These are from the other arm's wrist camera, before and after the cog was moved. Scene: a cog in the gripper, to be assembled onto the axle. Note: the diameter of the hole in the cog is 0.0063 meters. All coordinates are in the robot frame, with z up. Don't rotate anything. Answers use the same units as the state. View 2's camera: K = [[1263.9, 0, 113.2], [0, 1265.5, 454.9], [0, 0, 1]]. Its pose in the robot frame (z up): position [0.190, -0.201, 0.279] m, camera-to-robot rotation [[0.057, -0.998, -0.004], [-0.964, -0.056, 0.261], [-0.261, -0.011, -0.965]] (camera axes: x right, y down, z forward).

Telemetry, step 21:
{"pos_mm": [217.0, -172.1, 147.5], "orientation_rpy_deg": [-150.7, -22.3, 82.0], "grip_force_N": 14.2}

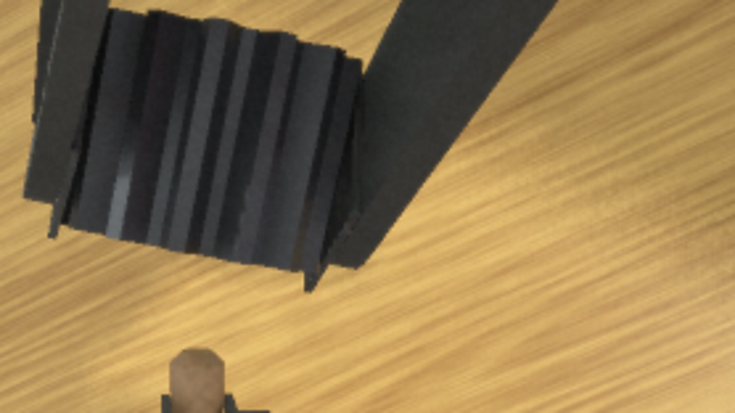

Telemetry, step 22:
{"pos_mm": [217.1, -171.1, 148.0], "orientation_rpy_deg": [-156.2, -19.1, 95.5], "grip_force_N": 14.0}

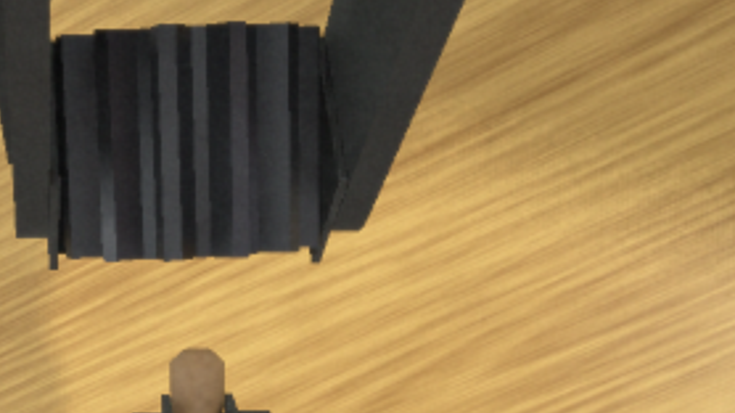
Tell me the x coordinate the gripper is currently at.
217.1 mm
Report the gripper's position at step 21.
[217.0, -172.1, 147.5]
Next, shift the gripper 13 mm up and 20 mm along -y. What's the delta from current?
[0.0, -20.0, 13.0]
